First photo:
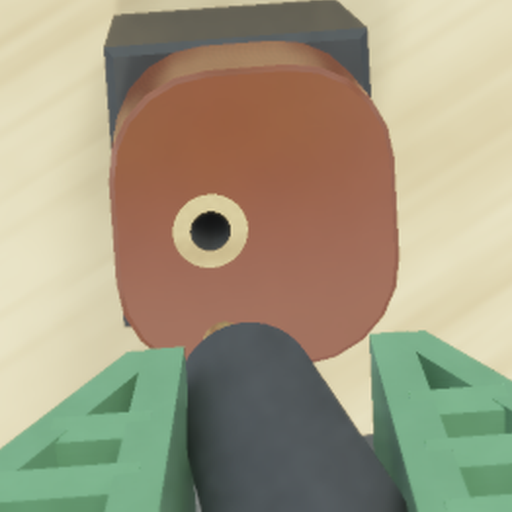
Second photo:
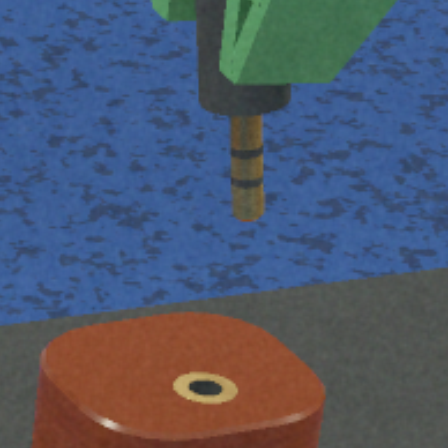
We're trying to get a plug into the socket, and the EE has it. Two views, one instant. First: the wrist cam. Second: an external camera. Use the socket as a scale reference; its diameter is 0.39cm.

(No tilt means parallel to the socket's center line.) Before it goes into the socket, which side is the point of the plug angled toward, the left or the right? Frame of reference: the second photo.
It's angled toward the right.
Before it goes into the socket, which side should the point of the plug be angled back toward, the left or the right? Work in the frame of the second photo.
It should be angled back toward the left.
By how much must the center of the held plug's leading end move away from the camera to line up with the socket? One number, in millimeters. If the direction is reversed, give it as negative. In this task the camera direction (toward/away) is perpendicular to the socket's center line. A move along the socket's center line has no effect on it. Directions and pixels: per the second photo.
-1.5
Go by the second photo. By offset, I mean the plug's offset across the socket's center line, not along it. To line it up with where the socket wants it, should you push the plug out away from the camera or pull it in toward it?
Pull in
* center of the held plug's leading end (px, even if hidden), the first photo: (223, 342)
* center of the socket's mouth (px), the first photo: (210, 231)
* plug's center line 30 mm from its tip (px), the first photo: (284, 478)
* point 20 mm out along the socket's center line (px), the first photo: (219, 305)
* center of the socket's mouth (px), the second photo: (205, 388)
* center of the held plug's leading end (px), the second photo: (248, 217)
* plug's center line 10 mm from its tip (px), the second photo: (245, 133)
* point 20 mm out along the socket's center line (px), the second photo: (226, 228)
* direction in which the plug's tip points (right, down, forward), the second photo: [0.11, 0.86, 0.49]
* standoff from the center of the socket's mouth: 21.0 mm
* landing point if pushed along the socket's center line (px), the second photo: (225, 384)
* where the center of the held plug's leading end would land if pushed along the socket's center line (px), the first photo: (213, 257)
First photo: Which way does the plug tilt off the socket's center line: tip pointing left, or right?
left
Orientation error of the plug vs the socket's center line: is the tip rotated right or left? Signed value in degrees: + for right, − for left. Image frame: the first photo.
-5
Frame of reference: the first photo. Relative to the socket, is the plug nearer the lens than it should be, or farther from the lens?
Farther
